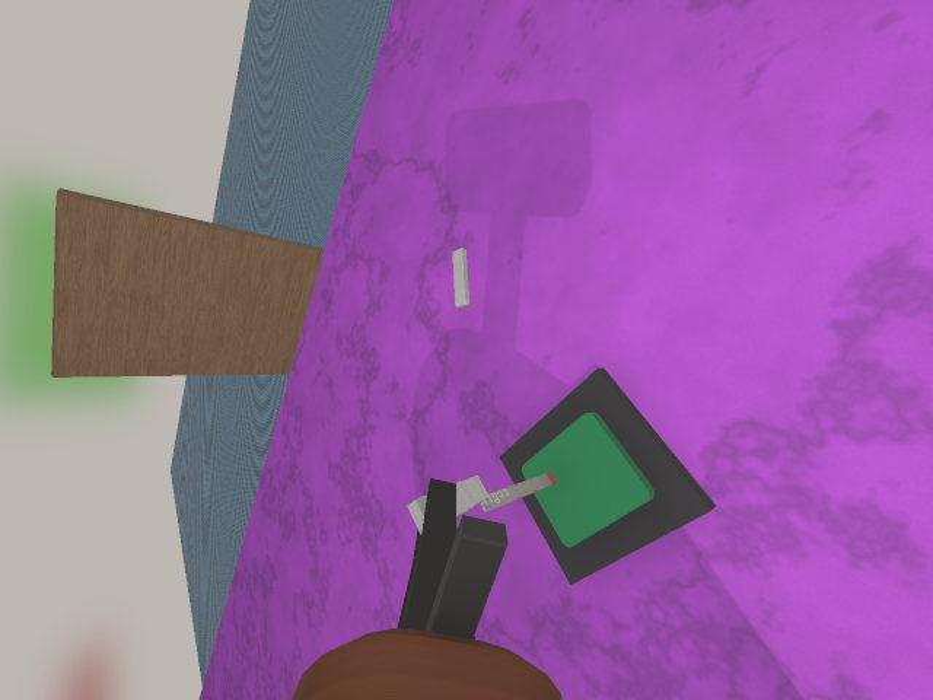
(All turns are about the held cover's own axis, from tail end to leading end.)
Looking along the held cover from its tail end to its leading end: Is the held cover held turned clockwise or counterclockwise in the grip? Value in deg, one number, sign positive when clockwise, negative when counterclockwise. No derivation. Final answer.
29.3
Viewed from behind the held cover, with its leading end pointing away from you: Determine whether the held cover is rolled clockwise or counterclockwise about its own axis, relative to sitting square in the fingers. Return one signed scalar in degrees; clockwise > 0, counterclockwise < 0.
29.3
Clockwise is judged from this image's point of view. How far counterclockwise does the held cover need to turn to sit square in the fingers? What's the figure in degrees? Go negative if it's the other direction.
29.3
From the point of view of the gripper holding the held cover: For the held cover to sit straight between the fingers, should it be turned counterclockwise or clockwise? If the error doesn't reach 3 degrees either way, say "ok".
counterclockwise
